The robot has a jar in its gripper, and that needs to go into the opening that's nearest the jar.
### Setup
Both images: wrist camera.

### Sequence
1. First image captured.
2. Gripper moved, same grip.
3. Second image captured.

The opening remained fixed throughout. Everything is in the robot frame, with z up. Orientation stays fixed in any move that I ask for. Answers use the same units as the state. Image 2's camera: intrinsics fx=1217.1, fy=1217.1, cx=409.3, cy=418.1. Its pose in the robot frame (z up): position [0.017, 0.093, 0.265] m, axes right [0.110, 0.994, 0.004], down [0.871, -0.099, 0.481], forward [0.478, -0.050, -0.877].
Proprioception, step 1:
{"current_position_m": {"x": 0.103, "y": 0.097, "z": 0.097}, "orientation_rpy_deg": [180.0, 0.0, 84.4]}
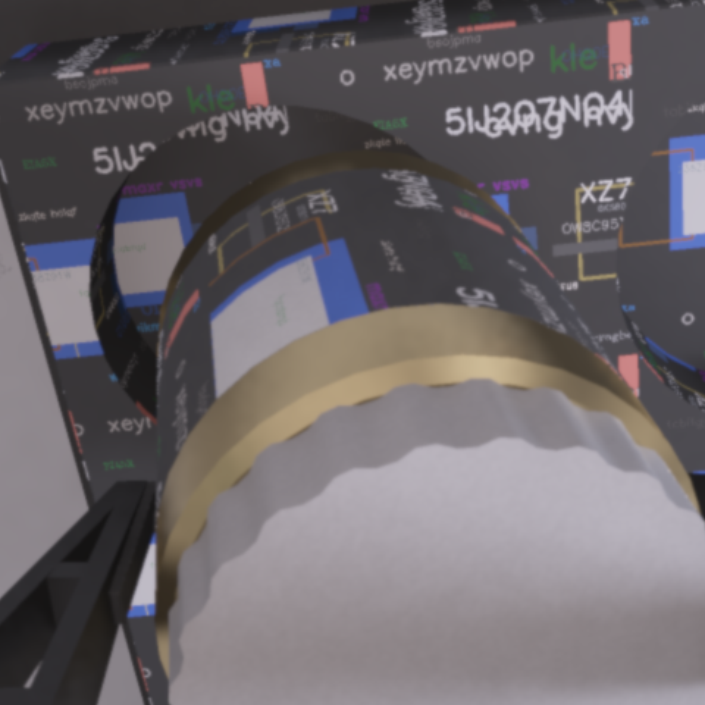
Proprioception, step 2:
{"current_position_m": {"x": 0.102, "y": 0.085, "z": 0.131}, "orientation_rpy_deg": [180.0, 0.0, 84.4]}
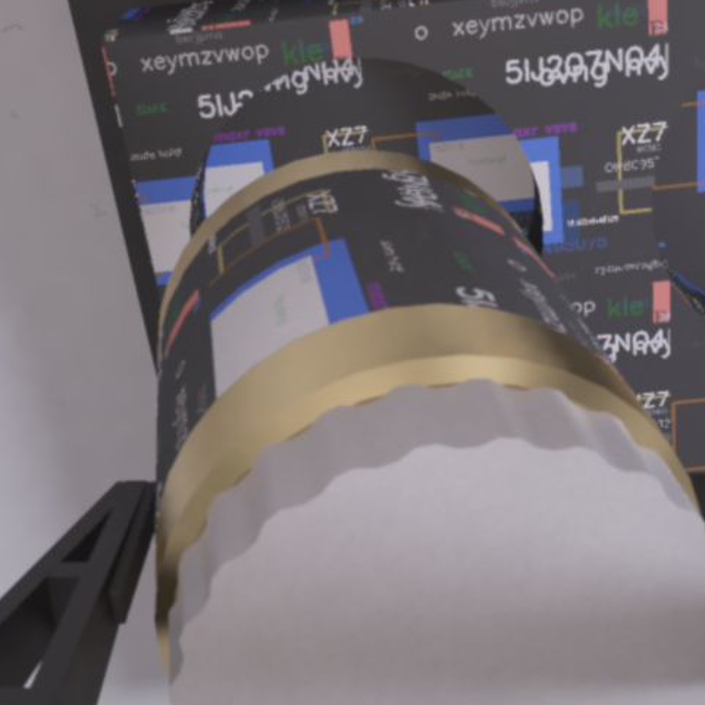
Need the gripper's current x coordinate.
0.102
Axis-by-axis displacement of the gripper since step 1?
{"x": -0.001, "y": -0.012, "z": 0.034}
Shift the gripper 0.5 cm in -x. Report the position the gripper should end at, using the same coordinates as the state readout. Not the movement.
{"x": 0.097, "y": 0.085, "z": 0.131}
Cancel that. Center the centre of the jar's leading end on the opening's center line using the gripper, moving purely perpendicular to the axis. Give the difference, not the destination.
{"x": 0.000, "y": 0.001, "z": 0.000}
